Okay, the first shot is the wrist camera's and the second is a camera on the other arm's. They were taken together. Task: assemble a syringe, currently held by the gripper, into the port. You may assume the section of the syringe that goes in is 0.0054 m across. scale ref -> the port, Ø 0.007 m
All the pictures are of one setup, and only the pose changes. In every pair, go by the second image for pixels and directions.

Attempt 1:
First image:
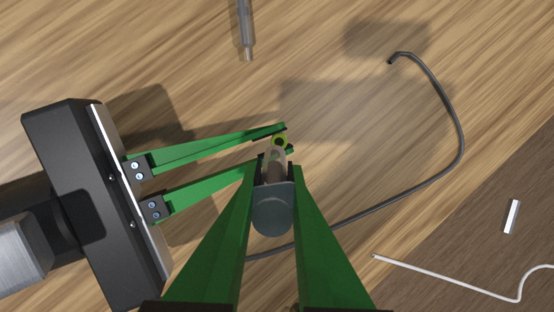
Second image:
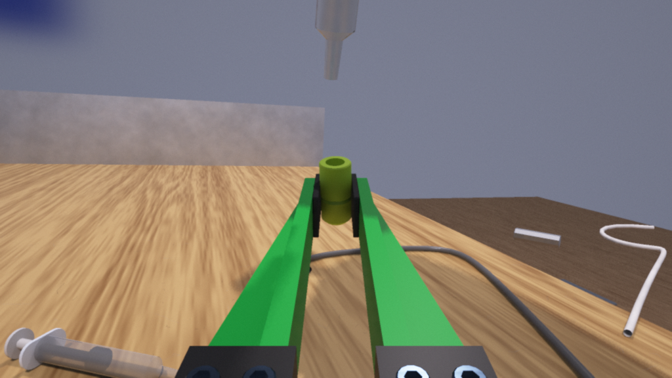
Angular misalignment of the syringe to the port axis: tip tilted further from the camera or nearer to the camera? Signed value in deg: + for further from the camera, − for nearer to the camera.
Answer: 2
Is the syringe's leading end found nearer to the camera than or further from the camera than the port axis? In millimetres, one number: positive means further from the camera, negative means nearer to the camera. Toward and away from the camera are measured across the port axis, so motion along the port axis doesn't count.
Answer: -2.1
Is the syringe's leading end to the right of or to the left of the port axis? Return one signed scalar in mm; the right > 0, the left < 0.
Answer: -0.8
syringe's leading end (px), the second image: x=330, y=78
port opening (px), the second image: x=335, y=161
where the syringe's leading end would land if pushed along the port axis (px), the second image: x=333, y=164

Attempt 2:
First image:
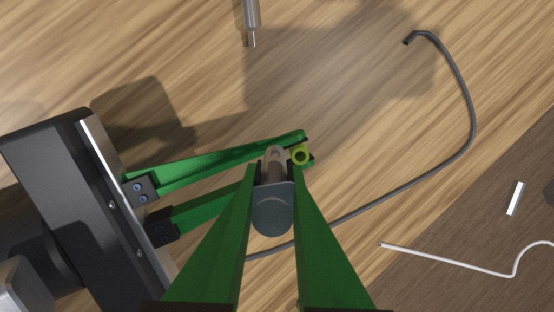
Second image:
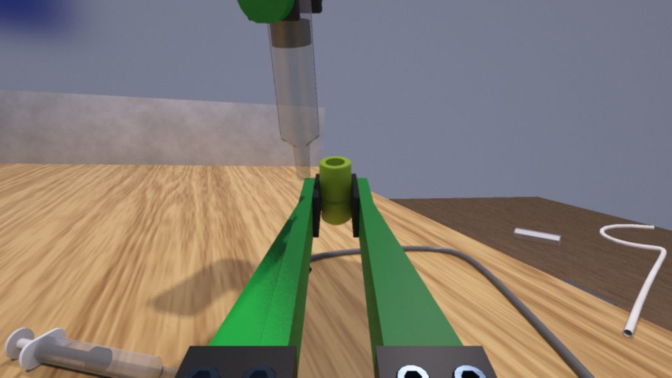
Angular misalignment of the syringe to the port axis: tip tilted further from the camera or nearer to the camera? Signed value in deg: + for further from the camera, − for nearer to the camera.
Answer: 2
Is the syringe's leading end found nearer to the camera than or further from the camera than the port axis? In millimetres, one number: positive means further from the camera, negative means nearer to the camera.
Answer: -12.2
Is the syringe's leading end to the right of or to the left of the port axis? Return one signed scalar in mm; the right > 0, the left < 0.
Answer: -10.9
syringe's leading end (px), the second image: x=303, y=177
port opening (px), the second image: x=335, y=161
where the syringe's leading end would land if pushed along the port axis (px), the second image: x=303, y=178

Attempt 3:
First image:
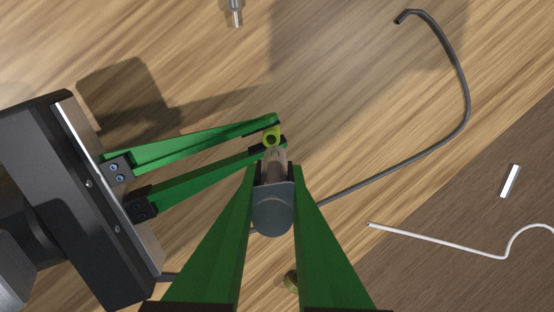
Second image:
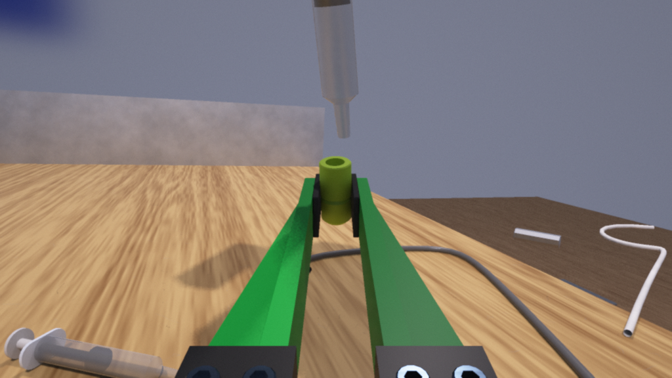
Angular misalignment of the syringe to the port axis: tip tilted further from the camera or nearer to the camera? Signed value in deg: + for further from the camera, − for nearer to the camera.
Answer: -1
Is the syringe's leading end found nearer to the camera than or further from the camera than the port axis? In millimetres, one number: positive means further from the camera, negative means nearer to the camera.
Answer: 1.8
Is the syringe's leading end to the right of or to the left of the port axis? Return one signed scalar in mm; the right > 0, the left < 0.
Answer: 3.4
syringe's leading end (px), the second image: x=344, y=136
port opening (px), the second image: x=335, y=161
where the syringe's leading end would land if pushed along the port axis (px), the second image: x=344, y=159

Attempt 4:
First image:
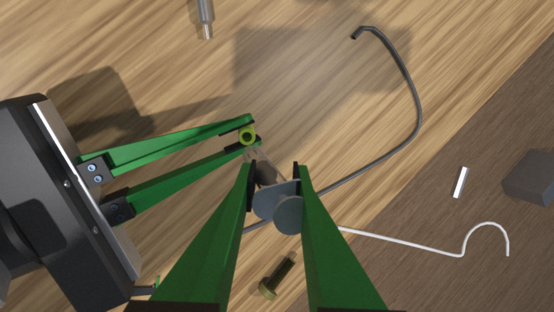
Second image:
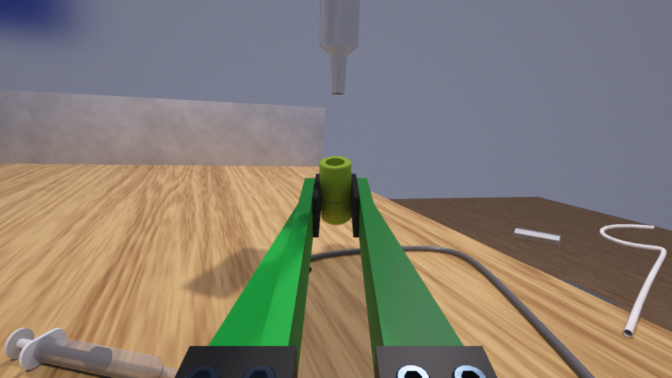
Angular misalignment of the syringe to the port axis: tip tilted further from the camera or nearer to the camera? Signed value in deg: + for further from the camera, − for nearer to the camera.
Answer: -7
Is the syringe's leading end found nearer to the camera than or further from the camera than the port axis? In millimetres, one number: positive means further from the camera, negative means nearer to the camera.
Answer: -0.2
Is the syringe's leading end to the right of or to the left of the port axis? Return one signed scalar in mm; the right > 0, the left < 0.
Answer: 1.4
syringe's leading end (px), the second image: x=337, y=93
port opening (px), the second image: x=335, y=161
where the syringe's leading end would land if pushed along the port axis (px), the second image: x=339, y=162

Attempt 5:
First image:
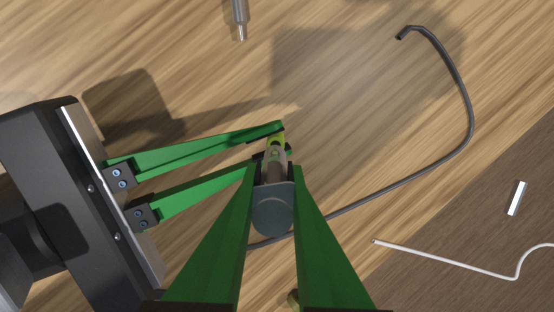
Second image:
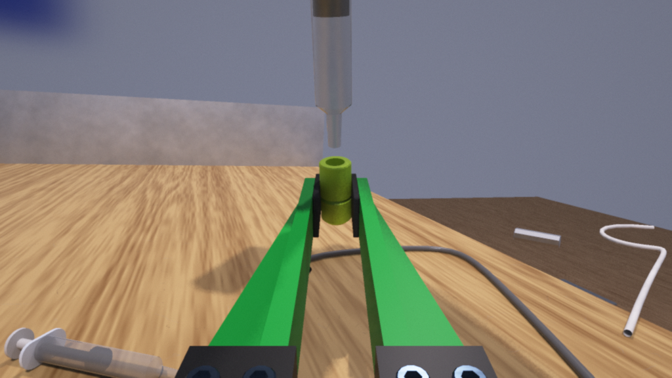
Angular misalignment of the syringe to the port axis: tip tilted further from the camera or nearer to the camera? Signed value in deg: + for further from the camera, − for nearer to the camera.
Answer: 0
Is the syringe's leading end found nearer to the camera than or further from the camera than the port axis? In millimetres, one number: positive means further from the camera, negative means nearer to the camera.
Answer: 0.0
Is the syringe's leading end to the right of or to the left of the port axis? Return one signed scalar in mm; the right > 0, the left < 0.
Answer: 0.0
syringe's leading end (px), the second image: x=334, y=145
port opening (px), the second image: x=335, y=161
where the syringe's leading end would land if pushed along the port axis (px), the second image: x=335, y=161

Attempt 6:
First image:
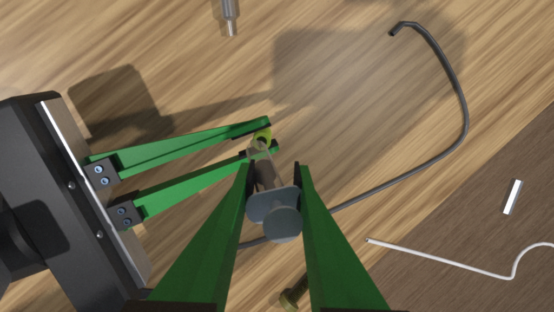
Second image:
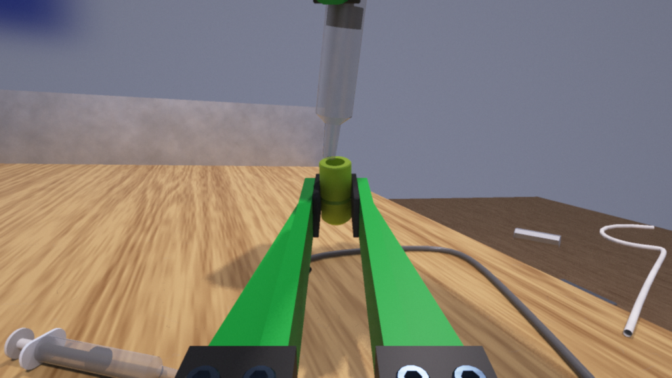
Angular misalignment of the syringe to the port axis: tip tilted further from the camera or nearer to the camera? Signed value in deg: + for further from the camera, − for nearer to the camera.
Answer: -8
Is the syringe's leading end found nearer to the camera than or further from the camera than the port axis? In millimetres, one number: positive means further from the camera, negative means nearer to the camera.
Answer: -4.0
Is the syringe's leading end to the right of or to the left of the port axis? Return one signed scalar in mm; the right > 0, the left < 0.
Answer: -2.1
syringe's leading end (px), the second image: x=328, y=157
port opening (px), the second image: x=335, y=161
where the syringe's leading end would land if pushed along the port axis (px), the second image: x=329, y=166
